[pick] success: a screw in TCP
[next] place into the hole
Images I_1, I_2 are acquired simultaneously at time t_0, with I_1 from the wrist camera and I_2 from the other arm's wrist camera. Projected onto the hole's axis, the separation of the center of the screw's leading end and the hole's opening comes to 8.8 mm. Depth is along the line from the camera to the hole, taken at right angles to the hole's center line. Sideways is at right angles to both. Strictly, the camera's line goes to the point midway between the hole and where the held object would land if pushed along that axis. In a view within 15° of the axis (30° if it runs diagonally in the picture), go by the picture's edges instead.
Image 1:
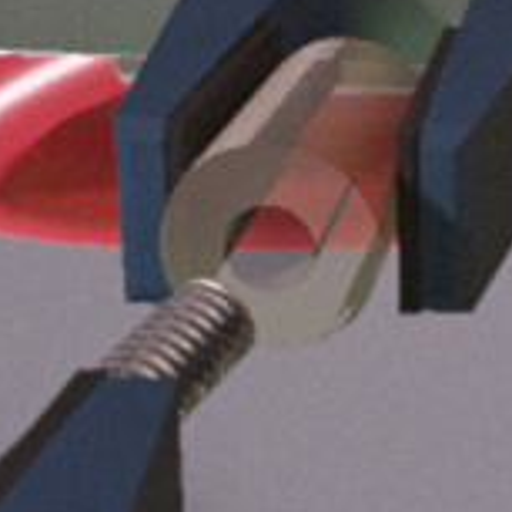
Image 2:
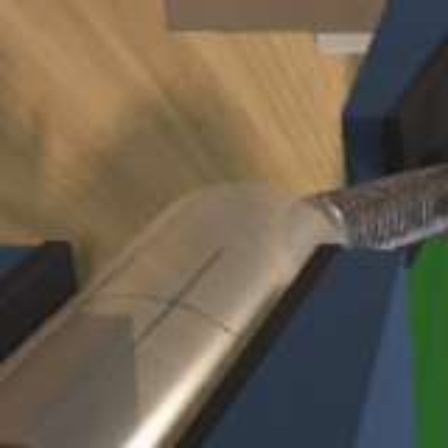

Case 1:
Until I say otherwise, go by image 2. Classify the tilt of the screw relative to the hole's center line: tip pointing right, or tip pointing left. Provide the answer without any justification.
Left
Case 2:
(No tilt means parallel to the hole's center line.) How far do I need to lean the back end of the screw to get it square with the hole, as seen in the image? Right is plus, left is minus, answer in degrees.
-25°
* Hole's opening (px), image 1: (269, 249)
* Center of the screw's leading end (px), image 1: (218, 315)
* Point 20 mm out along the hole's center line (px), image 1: (178, 398)
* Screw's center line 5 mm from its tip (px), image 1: (166, 366)
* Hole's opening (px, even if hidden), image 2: (250, 284)
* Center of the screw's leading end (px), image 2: (311, 234)
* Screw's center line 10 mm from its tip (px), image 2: (394, 211)
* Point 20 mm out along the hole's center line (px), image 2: (344, 166)
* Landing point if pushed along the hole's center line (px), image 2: (266, 293)
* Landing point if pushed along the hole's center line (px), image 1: (254, 257)
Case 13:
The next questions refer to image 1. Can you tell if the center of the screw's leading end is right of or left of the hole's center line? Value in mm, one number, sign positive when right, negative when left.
-1.1
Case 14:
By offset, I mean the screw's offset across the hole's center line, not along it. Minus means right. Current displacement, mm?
1.1 mm
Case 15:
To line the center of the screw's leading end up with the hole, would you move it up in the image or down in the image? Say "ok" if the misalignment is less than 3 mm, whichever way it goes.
ok
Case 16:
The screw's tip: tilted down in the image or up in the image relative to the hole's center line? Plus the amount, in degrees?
13 degrees up
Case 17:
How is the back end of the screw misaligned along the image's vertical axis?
Tilted down
